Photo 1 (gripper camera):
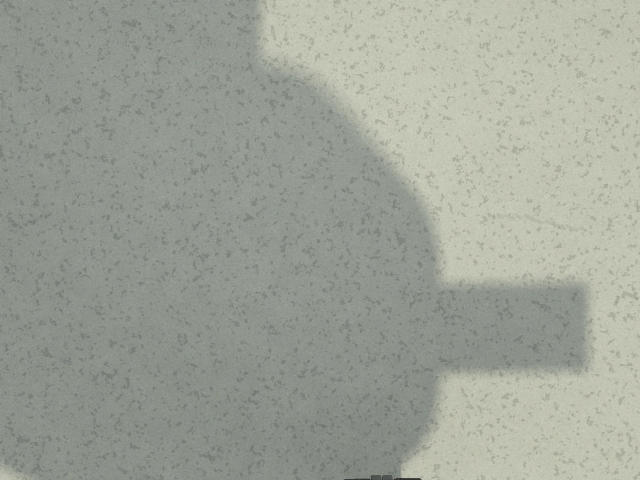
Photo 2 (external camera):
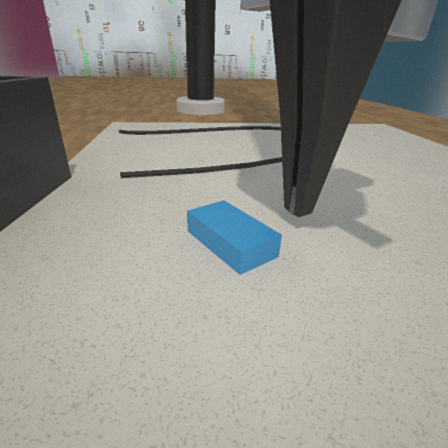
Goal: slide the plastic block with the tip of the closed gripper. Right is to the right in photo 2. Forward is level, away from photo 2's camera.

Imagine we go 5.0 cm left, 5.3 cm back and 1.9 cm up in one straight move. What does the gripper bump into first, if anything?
Nothing
